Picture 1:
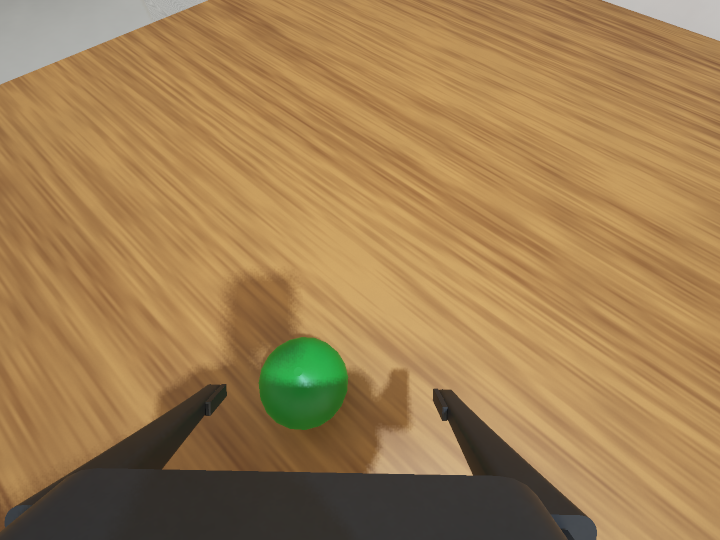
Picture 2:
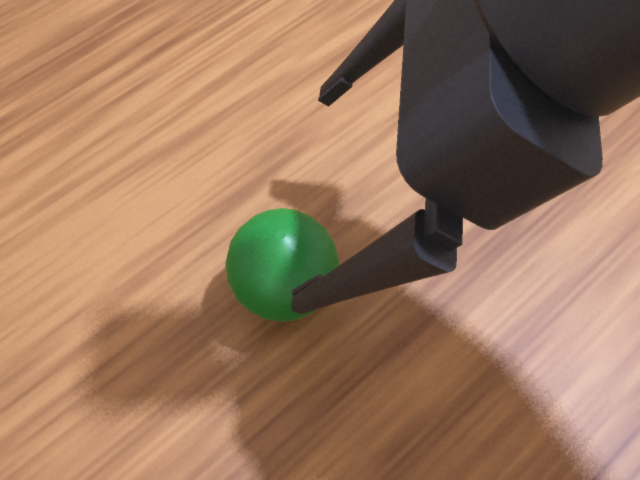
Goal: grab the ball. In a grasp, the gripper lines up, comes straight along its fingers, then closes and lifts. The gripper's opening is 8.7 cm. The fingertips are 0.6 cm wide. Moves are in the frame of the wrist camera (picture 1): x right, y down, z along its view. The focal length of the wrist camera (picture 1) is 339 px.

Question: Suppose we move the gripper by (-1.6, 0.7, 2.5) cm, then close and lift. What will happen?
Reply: It's held firmly, and lifts cleanly.
